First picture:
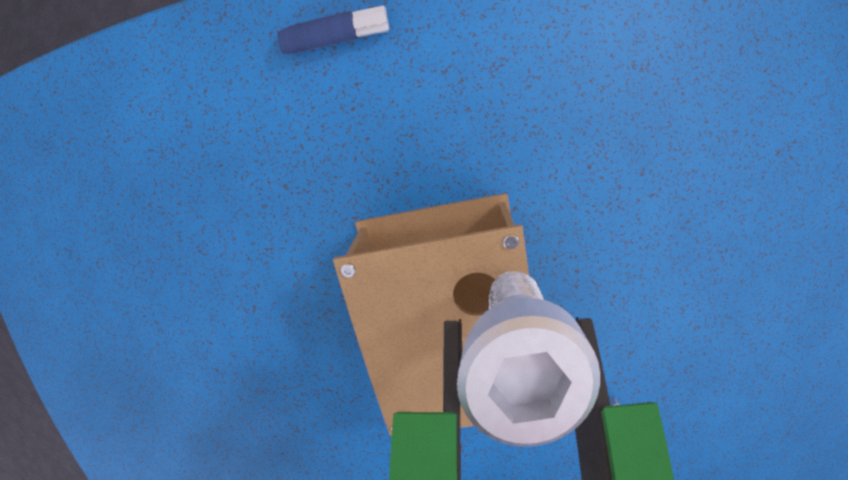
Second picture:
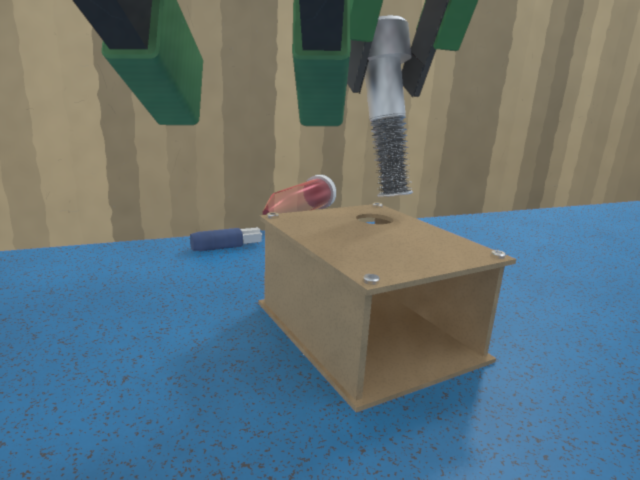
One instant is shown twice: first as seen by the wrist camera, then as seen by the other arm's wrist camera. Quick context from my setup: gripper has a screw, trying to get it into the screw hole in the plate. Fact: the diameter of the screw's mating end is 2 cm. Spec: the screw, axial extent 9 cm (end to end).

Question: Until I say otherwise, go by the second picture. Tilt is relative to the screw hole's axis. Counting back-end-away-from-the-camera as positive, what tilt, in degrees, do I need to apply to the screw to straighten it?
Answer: -10 degrees

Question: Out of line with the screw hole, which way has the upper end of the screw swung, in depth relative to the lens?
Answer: Away from the lens

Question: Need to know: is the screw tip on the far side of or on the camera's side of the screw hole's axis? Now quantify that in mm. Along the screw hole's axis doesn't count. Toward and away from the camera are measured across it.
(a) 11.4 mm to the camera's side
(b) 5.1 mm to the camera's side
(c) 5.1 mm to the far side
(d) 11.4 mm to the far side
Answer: d

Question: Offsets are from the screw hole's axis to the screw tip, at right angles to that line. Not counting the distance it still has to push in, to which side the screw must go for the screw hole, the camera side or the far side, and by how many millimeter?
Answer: To the camera side, 11.4 mm.

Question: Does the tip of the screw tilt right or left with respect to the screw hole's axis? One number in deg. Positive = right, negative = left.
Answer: 11

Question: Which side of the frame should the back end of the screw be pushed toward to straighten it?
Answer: Right

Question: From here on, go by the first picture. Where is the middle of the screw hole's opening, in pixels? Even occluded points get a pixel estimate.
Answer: [477, 294]

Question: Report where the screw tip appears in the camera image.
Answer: [514, 295]

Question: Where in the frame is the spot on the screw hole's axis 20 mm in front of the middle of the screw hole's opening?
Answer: [479, 318]

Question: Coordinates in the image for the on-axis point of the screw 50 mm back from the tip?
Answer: [520, 332]

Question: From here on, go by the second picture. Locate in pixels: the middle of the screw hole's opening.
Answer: [374, 218]

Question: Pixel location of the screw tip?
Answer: [395, 195]

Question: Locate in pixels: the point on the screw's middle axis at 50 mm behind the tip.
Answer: [386, 102]

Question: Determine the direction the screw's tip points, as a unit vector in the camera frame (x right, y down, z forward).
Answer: [0.12, 0.98, 0.13]

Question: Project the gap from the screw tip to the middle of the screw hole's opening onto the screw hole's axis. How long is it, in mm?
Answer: 11.3 mm

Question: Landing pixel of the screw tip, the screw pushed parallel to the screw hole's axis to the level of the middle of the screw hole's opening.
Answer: [393, 215]

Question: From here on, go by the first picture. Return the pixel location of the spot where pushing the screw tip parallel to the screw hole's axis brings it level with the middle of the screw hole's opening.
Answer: [511, 282]
